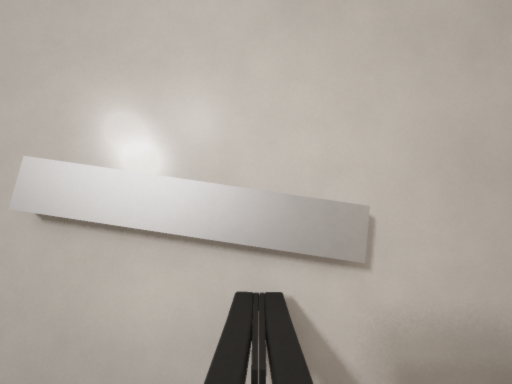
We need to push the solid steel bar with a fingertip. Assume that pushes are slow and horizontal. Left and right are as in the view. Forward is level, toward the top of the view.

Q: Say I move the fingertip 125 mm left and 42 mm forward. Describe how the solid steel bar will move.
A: It slides along with almost no turn.
